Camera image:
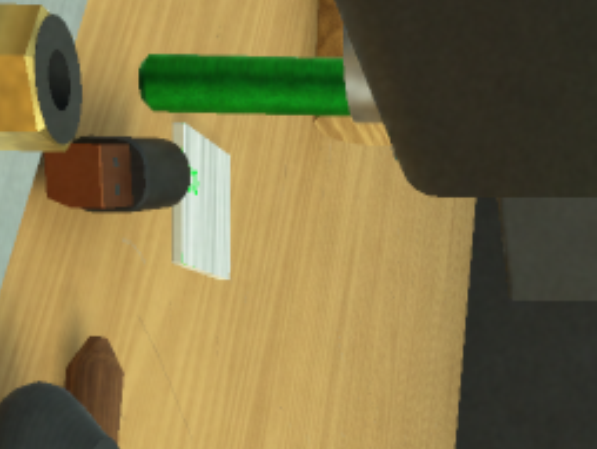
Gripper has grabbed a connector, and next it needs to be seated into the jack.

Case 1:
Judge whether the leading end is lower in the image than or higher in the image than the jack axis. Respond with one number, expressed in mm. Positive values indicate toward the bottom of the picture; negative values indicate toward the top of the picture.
0

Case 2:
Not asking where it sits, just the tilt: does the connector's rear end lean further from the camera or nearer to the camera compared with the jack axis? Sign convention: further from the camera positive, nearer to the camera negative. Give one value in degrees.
0

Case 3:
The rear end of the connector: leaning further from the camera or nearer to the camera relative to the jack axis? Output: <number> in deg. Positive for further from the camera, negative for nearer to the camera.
0

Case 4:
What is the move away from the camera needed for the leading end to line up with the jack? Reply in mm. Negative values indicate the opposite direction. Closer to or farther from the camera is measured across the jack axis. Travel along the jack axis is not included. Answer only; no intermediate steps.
1
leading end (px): (144, 82)
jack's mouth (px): (58, 80)
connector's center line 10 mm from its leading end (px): (284, 86)
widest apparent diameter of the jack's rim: 62 px
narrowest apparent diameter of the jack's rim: 21 px
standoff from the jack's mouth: 6 mm
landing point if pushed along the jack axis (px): (56, 80)
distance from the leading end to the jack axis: 1 mm
